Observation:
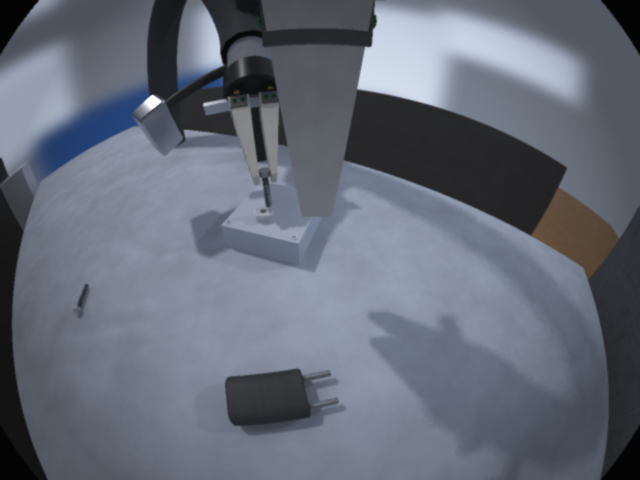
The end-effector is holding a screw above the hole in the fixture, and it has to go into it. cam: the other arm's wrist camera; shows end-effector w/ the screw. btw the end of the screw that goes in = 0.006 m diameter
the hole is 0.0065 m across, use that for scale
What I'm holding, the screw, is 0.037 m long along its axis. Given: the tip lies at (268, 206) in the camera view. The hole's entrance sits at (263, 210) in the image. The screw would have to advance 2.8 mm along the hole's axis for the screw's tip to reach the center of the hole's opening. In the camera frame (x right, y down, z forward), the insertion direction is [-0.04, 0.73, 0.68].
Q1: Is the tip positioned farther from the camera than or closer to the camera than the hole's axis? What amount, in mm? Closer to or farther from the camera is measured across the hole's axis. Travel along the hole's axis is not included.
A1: farther, 2.7 mm
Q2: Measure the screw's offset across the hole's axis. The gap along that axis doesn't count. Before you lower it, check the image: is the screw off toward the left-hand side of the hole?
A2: No
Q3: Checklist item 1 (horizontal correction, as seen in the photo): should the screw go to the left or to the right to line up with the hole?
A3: Left
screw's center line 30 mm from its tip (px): (264, 176)
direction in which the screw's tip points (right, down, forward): [-0.01, 0.76, 0.65]
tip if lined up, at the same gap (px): (263, 208)
